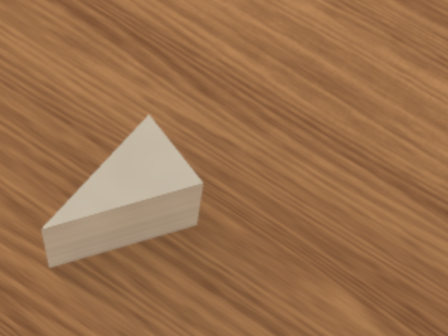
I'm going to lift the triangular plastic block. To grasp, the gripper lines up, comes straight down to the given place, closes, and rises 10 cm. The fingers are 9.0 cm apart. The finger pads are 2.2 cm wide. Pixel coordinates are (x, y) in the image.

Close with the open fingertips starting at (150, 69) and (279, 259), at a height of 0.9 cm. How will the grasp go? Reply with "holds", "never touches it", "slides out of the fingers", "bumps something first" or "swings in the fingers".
never touches it
